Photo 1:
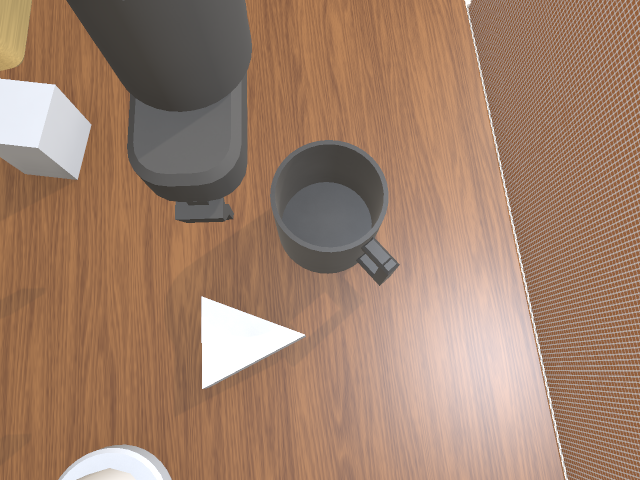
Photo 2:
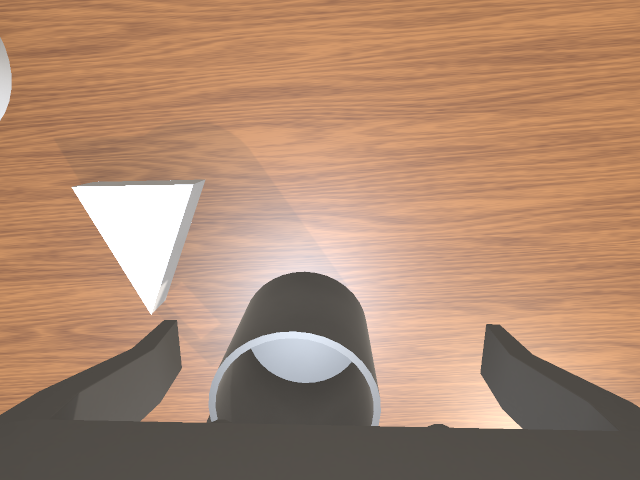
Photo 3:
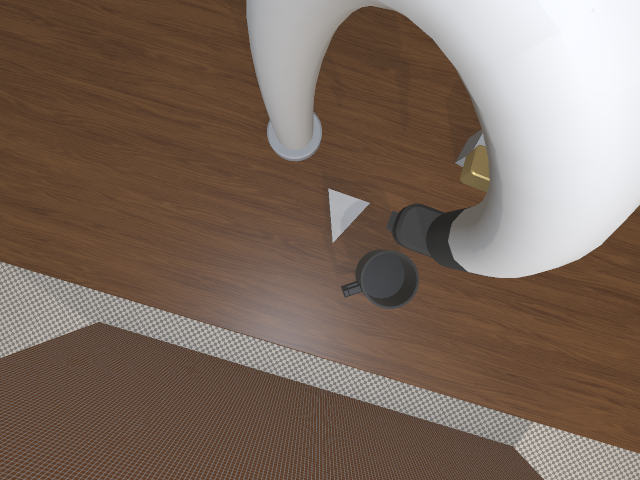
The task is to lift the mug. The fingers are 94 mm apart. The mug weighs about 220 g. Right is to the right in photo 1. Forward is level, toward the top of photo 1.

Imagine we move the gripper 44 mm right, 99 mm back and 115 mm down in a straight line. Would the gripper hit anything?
Yes
